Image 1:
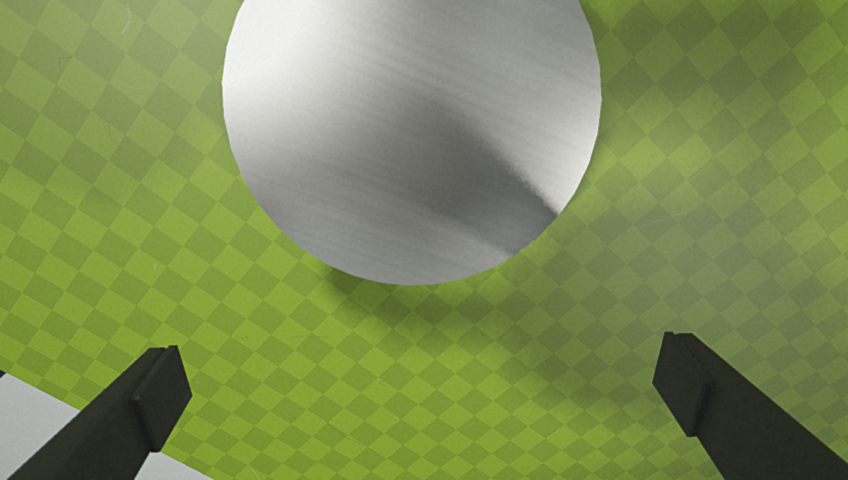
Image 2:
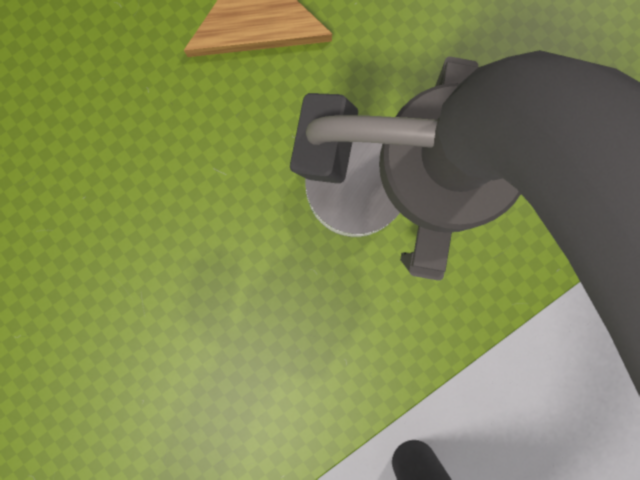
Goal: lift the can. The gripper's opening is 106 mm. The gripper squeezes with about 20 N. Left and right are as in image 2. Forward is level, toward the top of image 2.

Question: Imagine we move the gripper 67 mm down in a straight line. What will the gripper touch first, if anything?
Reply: The table
